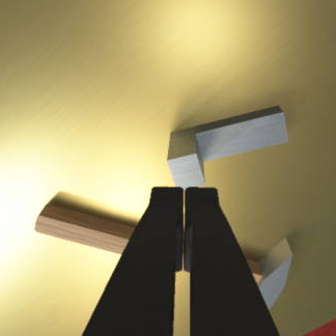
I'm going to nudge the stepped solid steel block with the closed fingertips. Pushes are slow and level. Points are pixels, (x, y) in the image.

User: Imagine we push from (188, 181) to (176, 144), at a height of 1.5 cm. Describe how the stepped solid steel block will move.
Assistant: It slides, and turns clockwise by about 35° (seen from above).
